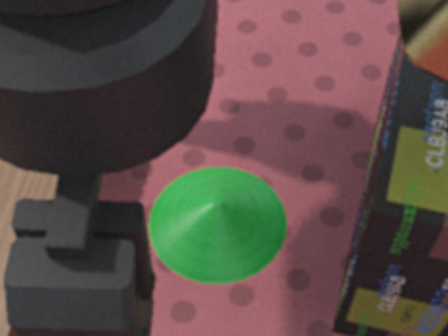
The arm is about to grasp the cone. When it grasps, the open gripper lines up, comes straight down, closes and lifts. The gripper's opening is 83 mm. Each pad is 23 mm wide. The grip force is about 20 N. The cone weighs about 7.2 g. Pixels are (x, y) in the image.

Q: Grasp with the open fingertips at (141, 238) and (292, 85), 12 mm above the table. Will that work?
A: No.
